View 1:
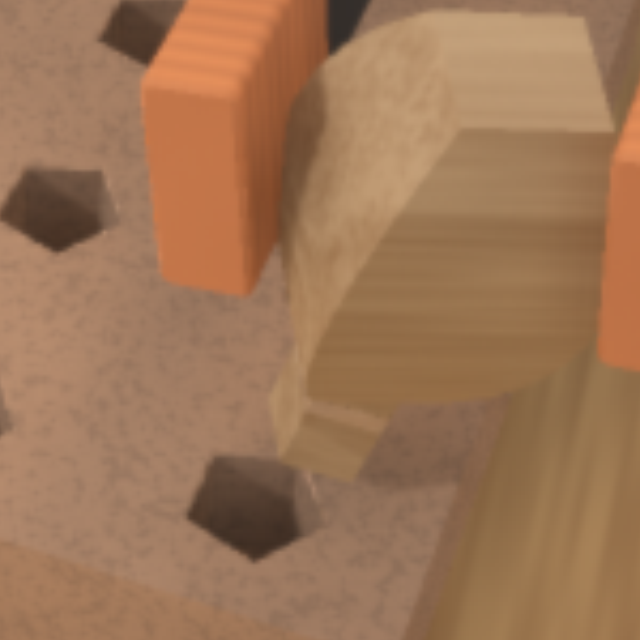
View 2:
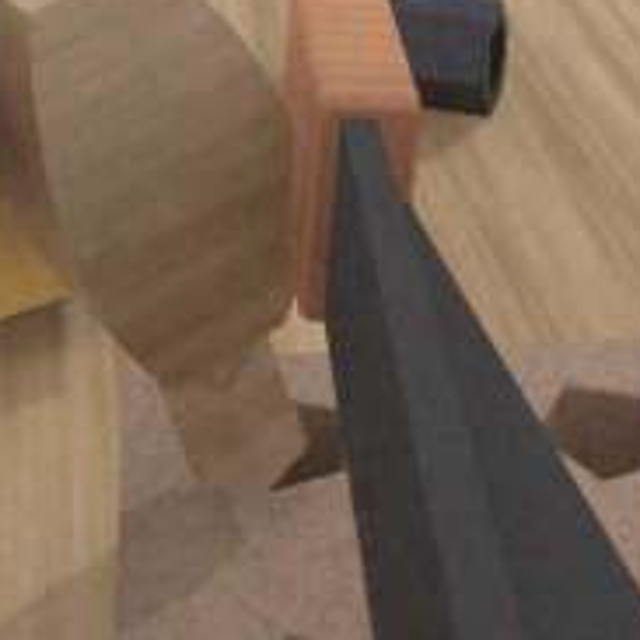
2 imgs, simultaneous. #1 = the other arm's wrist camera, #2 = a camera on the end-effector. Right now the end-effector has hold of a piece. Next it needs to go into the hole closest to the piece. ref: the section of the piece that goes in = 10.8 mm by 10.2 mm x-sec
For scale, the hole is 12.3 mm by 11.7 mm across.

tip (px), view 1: (321, 432)
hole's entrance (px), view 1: (256, 501)
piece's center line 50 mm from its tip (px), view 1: (519, 78)
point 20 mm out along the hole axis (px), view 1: (270, 354)
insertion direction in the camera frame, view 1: [0.01, 0.63, 0.78]
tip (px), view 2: (249, 456)
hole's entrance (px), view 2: (287, 439)
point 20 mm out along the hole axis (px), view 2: (273, 268)
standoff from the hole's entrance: 4.2 mm
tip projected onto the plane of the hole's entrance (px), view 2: (252, 491)
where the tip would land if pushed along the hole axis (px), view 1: (317, 461)
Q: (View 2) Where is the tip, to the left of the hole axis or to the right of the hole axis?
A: left
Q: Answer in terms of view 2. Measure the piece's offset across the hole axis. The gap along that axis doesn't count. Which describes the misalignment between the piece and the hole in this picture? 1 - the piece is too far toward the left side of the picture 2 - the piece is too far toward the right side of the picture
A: 1
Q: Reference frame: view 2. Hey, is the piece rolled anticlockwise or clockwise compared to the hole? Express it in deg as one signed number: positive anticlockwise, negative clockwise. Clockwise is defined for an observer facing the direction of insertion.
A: +28
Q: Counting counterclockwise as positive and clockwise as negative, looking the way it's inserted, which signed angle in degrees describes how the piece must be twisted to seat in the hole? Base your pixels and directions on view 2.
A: -28°
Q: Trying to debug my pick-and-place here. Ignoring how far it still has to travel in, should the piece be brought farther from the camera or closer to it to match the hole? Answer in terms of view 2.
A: Farther
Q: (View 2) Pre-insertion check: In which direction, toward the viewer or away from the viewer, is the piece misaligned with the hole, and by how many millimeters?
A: Toward the viewer, 6.4 mm
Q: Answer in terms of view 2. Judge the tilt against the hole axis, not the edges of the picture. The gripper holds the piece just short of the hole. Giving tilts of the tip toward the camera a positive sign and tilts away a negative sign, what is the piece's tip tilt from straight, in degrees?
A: +4°
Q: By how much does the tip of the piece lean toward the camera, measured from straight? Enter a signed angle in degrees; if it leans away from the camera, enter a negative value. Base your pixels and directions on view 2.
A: 4°
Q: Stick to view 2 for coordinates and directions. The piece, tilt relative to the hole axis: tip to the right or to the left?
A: right
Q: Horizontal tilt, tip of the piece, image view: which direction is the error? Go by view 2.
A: Right
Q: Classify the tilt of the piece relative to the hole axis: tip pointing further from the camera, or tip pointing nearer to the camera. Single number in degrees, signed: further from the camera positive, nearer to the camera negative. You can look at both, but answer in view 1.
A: +7
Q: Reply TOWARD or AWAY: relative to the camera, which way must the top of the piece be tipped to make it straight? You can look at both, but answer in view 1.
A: AWAY
